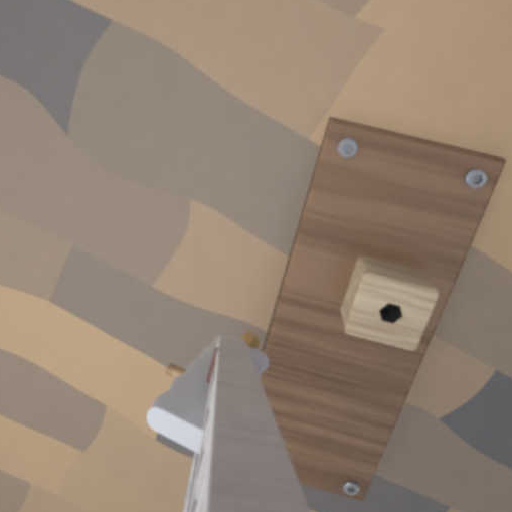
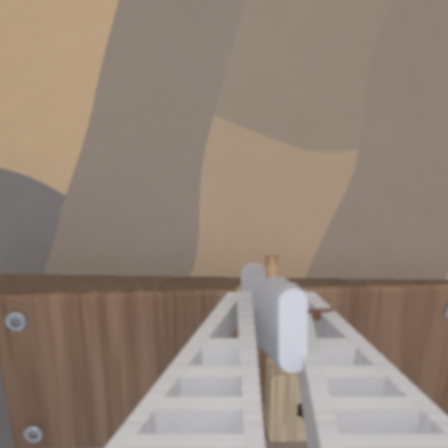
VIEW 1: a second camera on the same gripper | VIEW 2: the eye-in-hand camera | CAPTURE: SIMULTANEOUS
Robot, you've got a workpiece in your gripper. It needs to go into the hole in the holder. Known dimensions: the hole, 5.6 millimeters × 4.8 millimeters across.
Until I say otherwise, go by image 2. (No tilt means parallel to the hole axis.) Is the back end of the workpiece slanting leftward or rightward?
It slants rightward.

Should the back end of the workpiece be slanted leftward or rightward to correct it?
It should be slanted leftward.

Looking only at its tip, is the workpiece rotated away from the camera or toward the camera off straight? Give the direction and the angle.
Away from the camera, 13°

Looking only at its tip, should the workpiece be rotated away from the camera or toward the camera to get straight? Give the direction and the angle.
Toward the camera, 13°

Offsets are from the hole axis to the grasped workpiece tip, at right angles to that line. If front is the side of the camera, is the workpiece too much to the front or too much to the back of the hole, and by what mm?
Too much to the front, 32.5 mm.

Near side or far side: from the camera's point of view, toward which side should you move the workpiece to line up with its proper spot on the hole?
Far side

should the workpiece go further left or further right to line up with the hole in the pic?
further right

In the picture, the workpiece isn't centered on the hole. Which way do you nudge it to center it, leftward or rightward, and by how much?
Rightward, 6.1 mm
